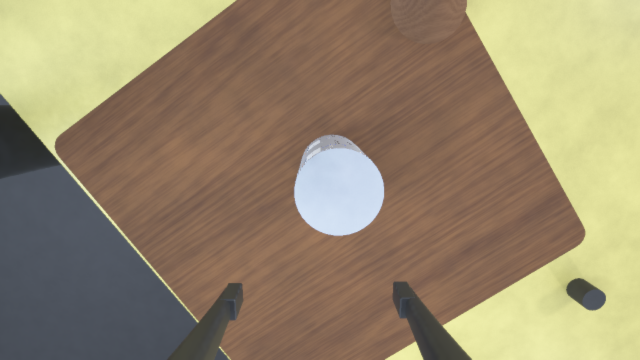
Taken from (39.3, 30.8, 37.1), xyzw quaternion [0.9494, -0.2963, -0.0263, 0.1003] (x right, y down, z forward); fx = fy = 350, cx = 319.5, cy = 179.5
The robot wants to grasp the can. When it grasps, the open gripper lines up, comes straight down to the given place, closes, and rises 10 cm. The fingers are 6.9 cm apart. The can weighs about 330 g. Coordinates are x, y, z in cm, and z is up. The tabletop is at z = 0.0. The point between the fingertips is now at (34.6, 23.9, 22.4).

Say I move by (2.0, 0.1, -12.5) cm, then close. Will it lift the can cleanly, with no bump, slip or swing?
Yes.

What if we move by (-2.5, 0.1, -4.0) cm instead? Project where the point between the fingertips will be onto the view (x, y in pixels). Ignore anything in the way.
(281, 277)

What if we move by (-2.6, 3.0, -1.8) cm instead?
(242, 256)
